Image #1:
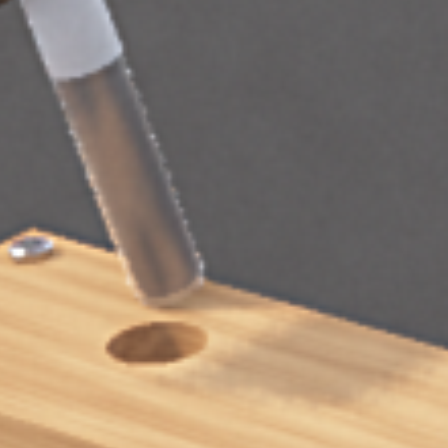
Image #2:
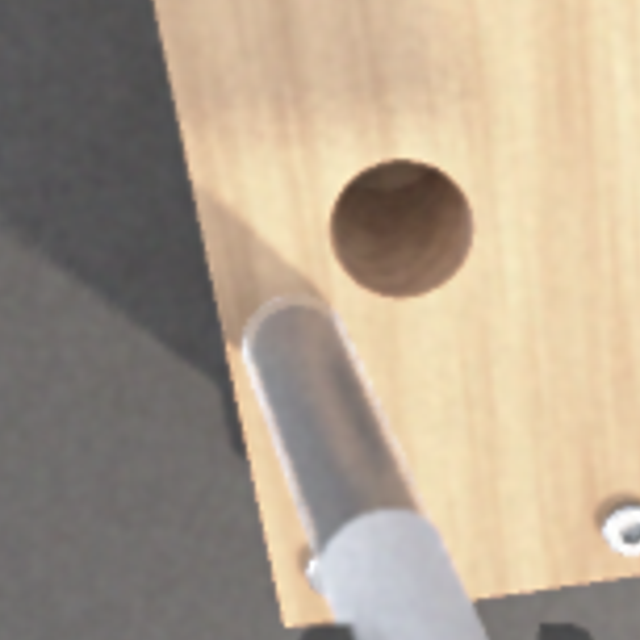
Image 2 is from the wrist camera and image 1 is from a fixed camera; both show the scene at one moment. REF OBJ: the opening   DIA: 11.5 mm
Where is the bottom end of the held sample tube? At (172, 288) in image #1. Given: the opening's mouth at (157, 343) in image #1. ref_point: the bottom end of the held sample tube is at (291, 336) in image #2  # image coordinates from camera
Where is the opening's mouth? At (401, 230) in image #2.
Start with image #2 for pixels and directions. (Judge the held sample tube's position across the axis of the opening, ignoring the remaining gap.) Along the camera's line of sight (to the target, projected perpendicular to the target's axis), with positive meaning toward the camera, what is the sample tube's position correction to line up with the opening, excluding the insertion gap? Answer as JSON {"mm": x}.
{"mm": 7.8}

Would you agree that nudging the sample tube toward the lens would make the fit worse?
No

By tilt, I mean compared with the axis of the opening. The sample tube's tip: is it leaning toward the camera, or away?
toward

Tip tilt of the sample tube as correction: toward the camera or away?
As correction, the tip should be tilted 8° away from the camera.

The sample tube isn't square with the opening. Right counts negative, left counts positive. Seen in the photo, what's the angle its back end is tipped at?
-11°

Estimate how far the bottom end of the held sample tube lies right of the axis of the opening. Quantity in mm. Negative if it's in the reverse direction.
-9.4
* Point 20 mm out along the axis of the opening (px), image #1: (139, 176)
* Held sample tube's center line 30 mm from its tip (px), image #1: (83, 56)
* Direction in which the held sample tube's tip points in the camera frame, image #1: [0.32, 0.90, 0.29]
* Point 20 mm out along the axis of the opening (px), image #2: (419, 332)
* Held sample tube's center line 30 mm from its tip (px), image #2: (384, 565)
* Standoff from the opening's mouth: 1.1 mm
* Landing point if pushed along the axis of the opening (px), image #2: (291, 331)
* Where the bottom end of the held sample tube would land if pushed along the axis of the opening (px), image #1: (172, 297)
